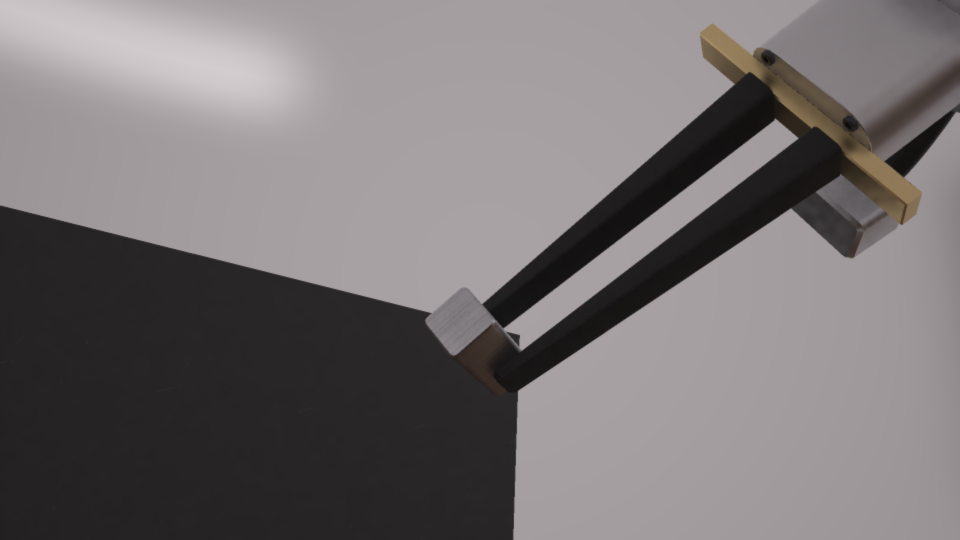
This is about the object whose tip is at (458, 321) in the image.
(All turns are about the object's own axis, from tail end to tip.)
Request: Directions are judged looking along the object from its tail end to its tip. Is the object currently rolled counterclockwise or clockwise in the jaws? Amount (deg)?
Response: Clockwise, 4.1°
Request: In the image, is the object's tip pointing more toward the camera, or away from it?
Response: Toward
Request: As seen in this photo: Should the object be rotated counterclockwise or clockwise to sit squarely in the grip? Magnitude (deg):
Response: Clockwise, 4.1°
